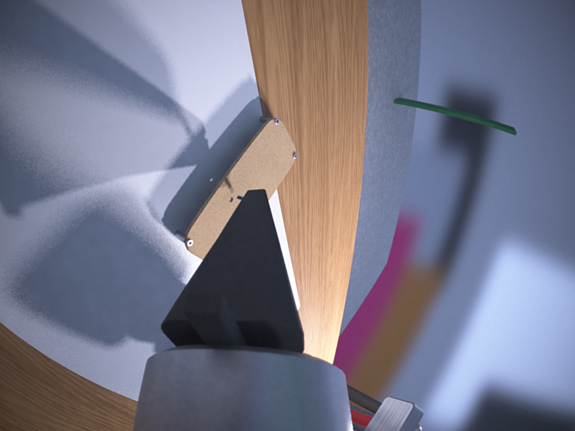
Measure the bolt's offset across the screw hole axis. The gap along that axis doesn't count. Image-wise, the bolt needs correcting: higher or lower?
Lower
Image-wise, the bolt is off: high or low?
High
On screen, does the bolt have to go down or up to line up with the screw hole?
Down
